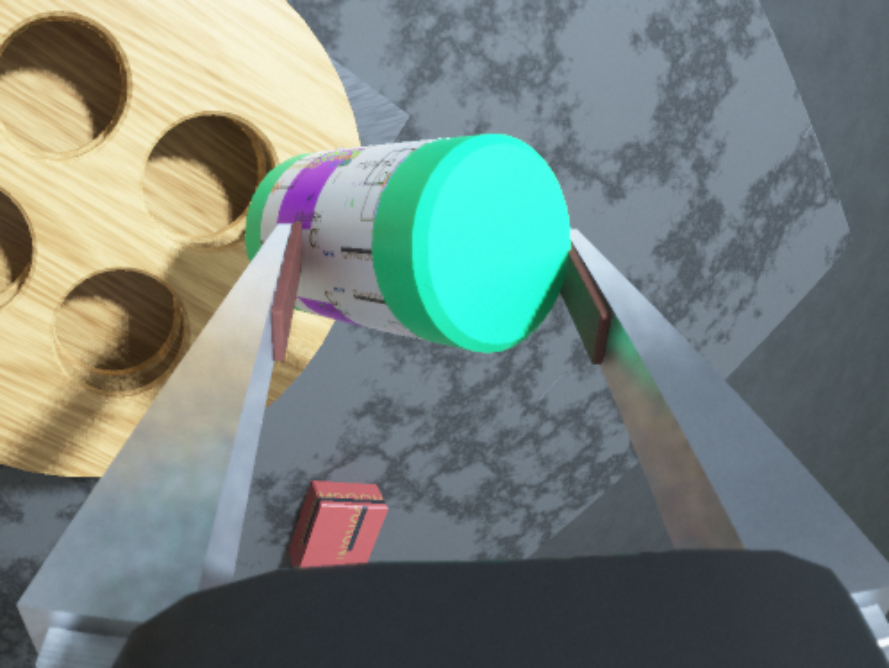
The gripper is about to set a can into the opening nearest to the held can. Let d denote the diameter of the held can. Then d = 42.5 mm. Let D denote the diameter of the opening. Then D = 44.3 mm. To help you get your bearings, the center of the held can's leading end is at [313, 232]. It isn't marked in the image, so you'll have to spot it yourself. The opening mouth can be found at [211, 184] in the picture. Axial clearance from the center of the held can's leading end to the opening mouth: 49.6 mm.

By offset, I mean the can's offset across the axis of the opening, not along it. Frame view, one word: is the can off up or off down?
down
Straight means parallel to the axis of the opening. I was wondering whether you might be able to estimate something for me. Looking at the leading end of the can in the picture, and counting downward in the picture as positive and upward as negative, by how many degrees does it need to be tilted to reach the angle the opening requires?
-8.9°
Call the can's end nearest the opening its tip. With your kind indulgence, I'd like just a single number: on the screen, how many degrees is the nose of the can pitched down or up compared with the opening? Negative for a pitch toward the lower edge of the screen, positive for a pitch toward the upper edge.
-8.9°
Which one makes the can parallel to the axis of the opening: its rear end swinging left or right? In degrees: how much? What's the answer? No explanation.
Left, 12.3°
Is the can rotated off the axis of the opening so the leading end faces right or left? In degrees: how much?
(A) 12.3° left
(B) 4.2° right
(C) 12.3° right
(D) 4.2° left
A
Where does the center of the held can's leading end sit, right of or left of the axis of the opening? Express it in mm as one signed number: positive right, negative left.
+17.6
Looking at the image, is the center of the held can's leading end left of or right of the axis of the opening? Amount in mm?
Right, 17.6 mm
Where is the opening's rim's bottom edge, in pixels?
[214, 251]
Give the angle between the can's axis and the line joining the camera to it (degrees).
30.6°
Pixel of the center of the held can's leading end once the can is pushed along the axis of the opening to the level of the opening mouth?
[265, 201]
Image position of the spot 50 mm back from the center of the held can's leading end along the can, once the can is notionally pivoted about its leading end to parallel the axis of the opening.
[390, 282]
